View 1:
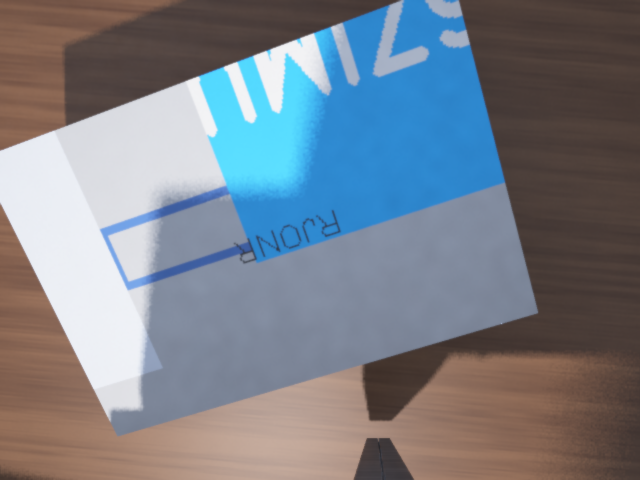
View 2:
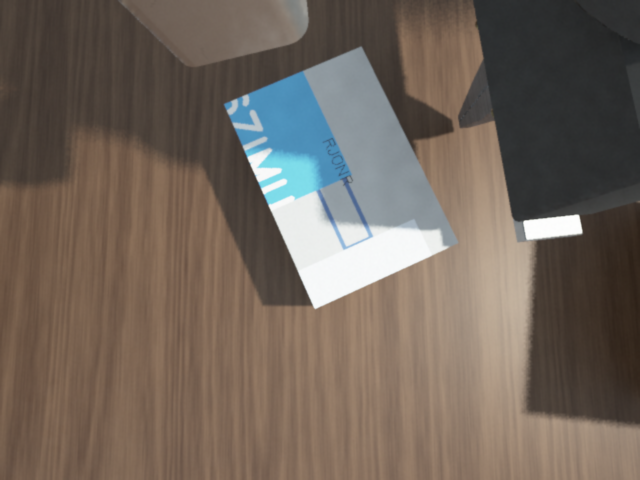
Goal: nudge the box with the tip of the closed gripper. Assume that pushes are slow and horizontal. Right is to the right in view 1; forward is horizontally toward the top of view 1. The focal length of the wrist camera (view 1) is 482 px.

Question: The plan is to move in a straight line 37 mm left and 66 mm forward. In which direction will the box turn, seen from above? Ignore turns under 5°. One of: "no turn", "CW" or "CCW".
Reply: CW
